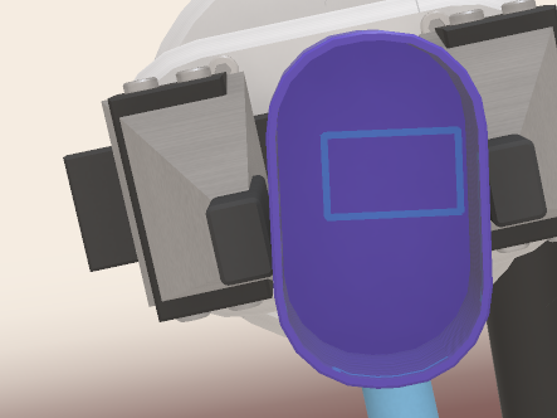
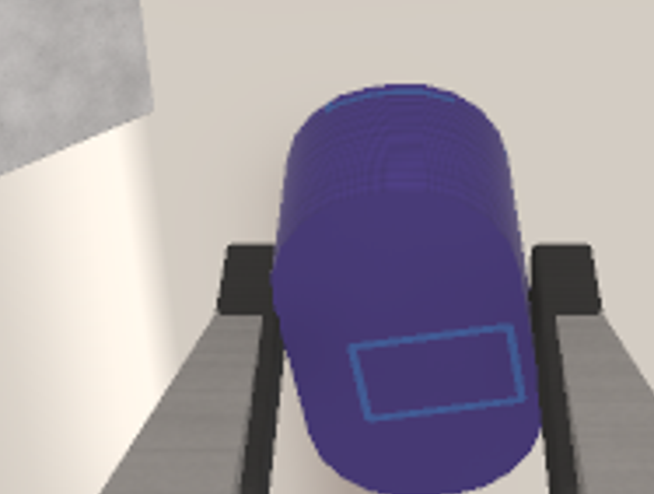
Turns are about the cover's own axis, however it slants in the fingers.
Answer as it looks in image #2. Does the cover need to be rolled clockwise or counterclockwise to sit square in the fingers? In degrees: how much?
10° clockwise

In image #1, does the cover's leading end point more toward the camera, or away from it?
Toward
